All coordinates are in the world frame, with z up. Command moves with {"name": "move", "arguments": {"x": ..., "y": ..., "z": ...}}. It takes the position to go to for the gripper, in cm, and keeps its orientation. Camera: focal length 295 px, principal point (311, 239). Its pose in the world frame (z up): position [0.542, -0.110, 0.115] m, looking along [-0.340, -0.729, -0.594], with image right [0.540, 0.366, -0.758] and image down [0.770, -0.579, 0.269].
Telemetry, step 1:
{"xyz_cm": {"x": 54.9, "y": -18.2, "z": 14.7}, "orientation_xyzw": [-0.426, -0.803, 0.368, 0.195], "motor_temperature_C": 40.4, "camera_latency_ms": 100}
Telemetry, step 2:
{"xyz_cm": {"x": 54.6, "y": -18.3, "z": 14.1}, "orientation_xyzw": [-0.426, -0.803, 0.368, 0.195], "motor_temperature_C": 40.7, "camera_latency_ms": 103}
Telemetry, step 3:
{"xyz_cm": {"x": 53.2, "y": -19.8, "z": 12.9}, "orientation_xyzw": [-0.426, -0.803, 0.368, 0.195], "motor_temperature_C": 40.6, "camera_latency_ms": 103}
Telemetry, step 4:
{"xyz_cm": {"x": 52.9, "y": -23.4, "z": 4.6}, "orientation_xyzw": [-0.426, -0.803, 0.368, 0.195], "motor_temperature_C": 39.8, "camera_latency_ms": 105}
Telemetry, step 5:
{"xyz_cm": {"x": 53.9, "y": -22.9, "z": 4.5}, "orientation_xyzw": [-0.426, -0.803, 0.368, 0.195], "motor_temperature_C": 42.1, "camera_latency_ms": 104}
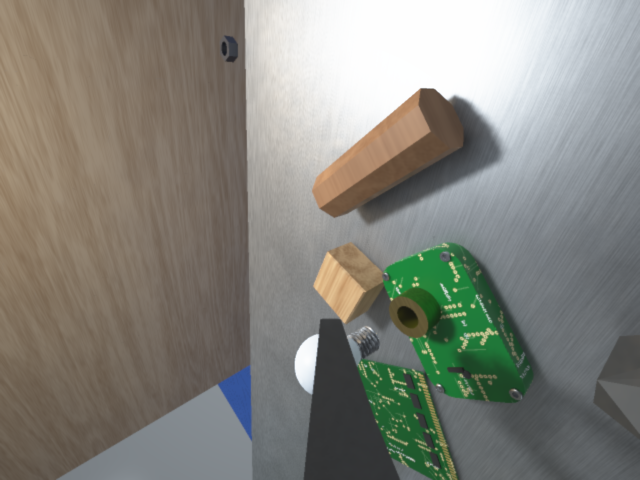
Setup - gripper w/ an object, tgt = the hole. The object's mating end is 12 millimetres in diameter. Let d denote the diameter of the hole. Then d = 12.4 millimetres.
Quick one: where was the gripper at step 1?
{"x": 54.9, "y": -18.2, "z": 14.7}
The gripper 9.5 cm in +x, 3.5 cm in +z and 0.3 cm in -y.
{"name": "move", "arguments": {"x": 63.4, "y": -23.2, "z": 8.0}}
